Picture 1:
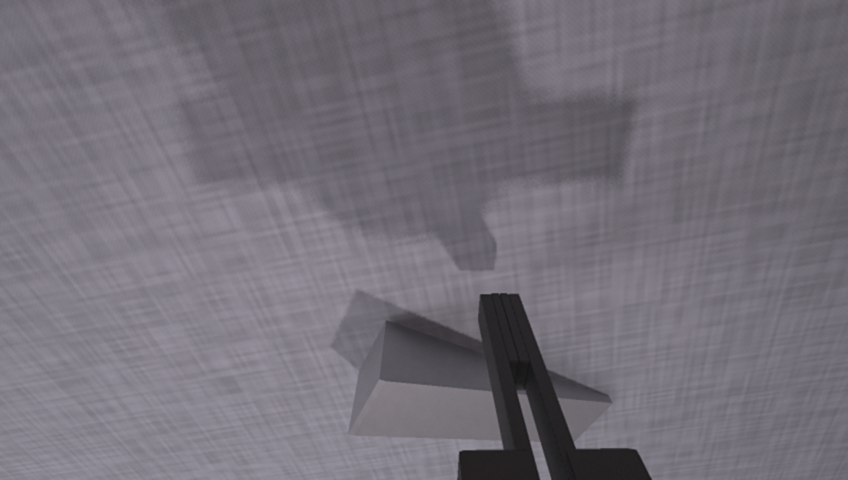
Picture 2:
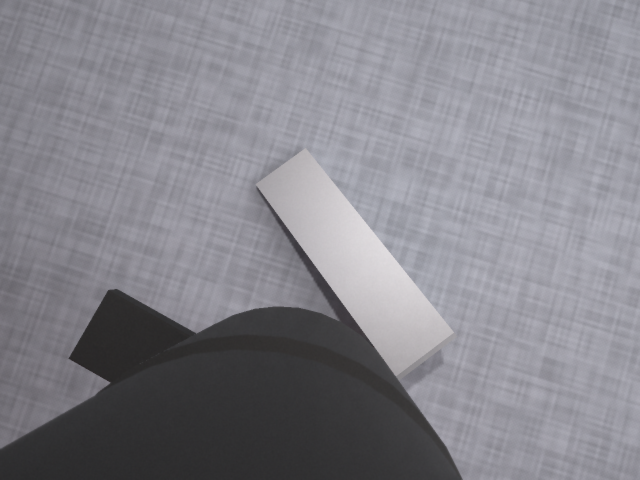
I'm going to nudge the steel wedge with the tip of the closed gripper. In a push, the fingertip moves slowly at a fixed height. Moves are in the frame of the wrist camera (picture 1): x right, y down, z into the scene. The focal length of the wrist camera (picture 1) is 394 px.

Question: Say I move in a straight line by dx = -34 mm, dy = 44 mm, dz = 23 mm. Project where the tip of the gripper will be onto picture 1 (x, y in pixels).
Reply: (395, 412)

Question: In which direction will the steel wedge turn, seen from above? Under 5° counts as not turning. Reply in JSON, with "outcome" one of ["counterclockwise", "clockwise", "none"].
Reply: {"outcome": "counterclockwise"}

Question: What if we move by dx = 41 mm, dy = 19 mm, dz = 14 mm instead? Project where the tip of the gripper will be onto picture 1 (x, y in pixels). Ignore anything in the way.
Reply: (606, 351)
